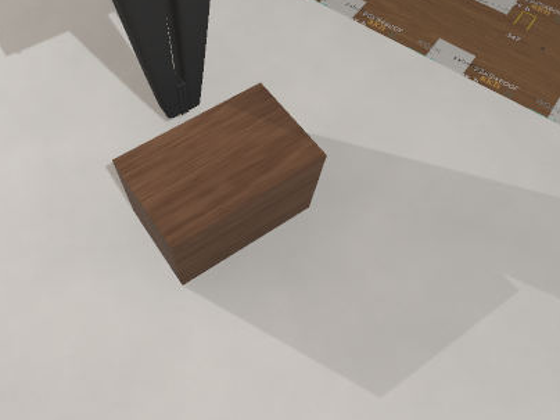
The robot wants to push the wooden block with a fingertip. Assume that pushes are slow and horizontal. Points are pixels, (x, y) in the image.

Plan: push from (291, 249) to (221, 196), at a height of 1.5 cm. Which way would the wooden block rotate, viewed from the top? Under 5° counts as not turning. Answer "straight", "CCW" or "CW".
straight
